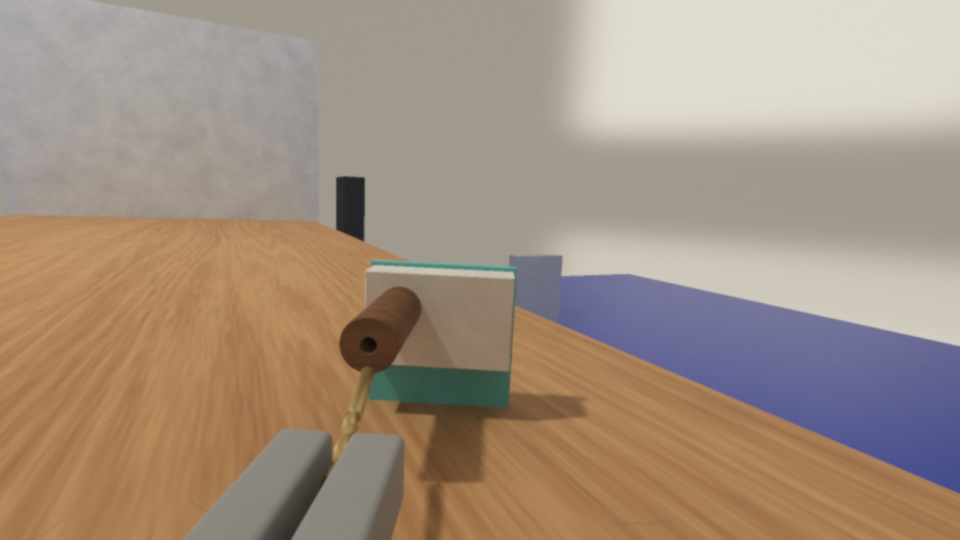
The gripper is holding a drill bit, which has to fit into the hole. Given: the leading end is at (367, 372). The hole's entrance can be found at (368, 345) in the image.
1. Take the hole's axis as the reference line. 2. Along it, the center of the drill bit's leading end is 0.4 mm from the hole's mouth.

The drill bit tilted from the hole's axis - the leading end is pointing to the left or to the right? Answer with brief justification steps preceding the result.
Leading end at (367, 372)
30 mm back along its center line: (351, 424)
If it were straight, that would be at (336, 415)
The difference has a component of 13.4 px to the right
At about 4.0 px/mm, that's 13.4 / 4.0 = 3.4 mm
Its back end leans asin(3.4 / 30) = 7° that way, so its leading end points to the left
So: Left
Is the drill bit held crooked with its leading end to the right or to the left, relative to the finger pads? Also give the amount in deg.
7° left
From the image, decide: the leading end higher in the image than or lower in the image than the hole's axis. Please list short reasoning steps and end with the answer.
Leading end at (367, 372), hole at (368, 345)
Gap along the axis ≈ 0.4 mm
Pushed straight in, it lands at (367, 372)
Its miss has a component of 26.6 px toward the bottom of the picture
Scale that way ≈ 3.12 px/mm
Offset = 26.6 / 3.12 = 8.5 mm
So: Lower
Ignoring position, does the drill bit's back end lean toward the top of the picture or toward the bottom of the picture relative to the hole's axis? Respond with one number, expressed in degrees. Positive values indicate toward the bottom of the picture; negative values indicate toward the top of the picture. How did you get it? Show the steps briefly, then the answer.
Leading end at (367, 372)
30 mm back along its center line: (351, 424)
If it were straight, that would be at (336, 415)
The difference has a component of 8.8 px toward the bottom of the picture
At about 3.81 px/mm, that's 8.8 / 3.81 = 2.3 mm
Its back end leans asin(2.3 / 30) = 4° that way, so its leading end points toward the top of the picture
So: 4
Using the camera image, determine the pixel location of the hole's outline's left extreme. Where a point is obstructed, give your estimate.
(359, 345)
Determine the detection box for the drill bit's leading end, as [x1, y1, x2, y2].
[362, 367, 373, 377]
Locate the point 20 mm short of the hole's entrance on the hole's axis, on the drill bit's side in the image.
(349, 368)
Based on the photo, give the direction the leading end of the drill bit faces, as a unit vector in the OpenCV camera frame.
[-0.08, -0.22, 0.97]
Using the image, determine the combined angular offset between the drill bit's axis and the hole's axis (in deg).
8
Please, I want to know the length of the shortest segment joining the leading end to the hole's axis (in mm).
8.5
